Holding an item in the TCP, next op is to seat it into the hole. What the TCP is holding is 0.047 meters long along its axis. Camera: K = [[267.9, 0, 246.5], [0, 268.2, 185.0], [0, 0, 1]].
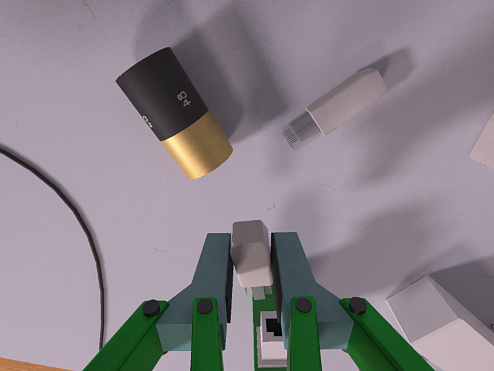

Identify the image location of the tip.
[259, 287]

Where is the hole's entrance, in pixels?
[278, 325]

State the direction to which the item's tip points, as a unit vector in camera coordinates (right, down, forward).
[0.12, 0.69, 0.72]

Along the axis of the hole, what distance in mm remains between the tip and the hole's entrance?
20.9 mm

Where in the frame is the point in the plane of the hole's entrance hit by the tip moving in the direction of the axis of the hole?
[258, 316]

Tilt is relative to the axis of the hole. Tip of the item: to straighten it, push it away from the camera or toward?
Toward

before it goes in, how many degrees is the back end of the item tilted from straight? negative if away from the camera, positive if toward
+18°

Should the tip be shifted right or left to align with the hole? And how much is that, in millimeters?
9.8 mm right

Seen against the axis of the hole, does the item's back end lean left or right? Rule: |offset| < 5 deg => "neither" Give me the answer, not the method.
neither

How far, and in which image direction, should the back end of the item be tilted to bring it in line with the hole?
4° to the right

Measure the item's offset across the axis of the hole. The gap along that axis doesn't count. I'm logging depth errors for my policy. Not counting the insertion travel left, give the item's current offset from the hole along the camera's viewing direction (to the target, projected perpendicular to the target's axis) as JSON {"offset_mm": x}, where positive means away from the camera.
{"offset_mm": 3.7}
